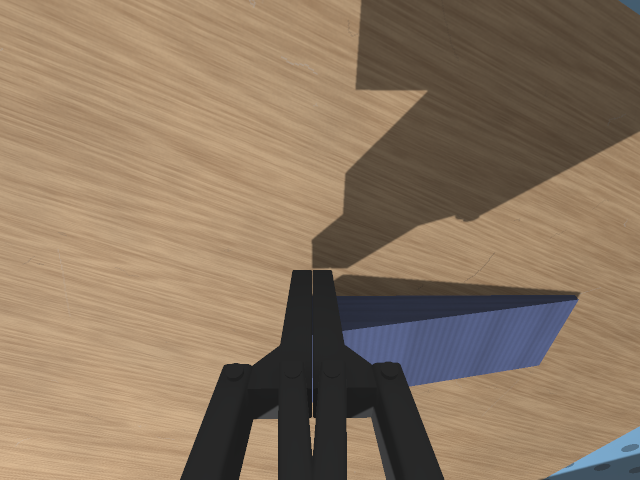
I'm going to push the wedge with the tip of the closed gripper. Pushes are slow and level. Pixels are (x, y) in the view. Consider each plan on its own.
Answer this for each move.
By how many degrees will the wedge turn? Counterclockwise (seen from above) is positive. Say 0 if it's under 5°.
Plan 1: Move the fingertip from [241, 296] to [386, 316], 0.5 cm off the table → -9
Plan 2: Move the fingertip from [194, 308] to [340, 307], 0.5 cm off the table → -7
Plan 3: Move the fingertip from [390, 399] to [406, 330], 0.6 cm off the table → 0
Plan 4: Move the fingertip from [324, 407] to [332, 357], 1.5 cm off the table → -22
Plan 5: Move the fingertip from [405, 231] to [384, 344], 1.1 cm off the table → 10
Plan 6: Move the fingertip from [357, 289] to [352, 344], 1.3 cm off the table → 16
